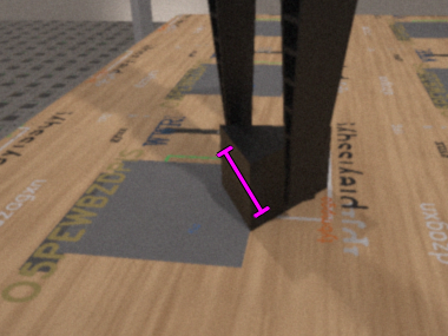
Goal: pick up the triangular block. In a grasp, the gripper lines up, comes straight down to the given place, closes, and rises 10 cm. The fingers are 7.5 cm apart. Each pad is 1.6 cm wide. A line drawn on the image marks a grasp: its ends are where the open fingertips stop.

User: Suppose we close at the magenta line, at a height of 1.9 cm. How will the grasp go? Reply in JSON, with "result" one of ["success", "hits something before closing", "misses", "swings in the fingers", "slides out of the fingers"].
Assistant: {"result": "success"}
